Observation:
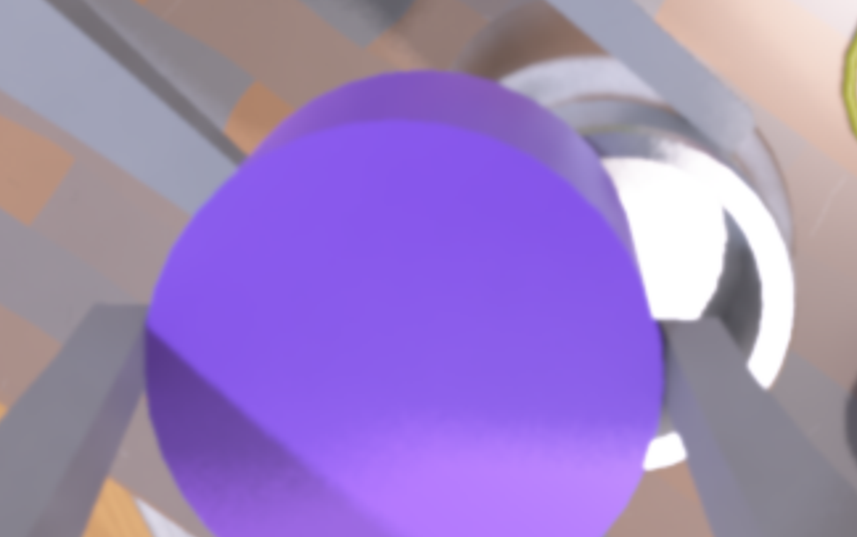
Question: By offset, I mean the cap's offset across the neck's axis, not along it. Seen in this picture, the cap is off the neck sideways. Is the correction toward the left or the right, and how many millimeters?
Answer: Toward the right, 19 mm
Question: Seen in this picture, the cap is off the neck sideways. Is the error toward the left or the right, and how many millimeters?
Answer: Toward the left, 19 mm
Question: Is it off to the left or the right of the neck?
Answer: left
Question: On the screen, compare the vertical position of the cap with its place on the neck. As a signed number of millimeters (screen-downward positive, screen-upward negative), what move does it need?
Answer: +2 mm
